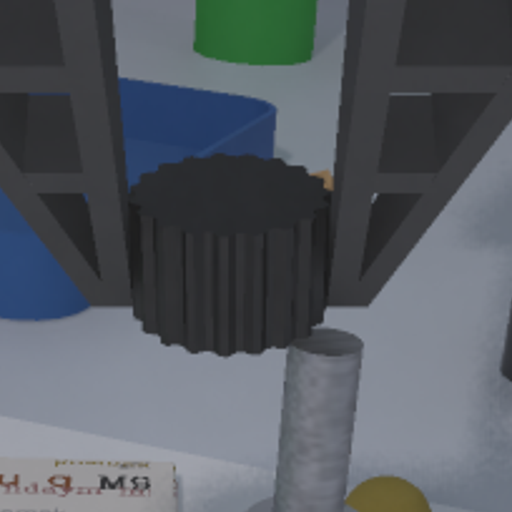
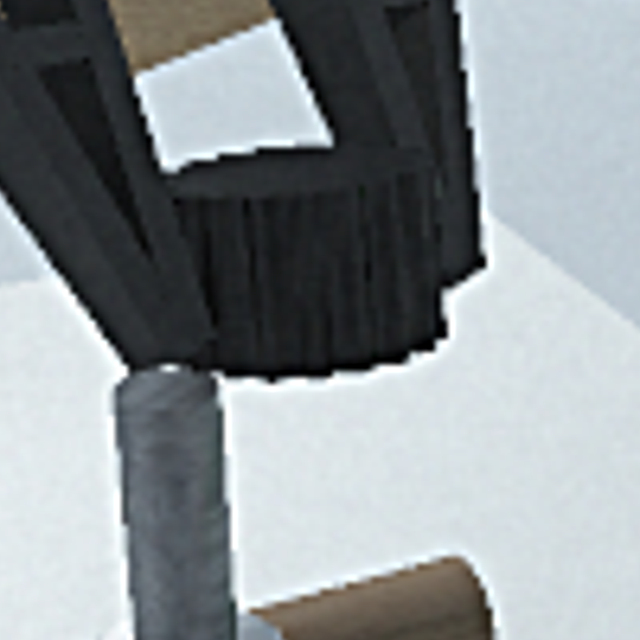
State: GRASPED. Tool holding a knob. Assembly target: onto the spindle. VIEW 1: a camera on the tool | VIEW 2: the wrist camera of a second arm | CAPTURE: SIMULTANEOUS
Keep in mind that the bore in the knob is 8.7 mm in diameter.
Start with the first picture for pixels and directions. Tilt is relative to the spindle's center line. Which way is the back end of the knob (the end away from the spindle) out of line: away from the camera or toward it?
Toward it
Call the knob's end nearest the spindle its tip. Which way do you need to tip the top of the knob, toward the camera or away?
away
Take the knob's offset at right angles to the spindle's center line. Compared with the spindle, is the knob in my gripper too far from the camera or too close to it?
It's too far from the camera.
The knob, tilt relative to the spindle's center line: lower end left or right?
Right
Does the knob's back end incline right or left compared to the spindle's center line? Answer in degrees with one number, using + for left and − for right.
3
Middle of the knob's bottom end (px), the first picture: [229, 308]
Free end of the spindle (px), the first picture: [325, 341]
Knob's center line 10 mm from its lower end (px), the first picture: [229, 225]
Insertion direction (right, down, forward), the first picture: [-0.06, 0.86, 0.50]
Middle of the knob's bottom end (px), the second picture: [308, 343]
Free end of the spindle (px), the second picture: [166, 388]
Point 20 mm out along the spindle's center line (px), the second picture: [146, 139]
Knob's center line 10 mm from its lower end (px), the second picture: [297, 217]
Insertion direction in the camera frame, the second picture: [0.09, 0.95, 0.29]
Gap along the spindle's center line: 1.7 mm
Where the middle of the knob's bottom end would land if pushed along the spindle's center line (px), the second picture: [309, 364]
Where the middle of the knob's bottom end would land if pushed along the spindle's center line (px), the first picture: [228, 322]
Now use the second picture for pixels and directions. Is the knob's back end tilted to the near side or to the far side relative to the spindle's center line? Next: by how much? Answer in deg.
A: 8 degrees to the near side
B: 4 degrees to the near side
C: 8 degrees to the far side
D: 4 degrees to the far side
C
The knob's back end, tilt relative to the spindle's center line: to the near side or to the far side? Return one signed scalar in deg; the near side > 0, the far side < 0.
-8
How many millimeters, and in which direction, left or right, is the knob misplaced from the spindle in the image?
11.1 mm, right
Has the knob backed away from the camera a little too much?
Yes
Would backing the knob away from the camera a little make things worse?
Yes
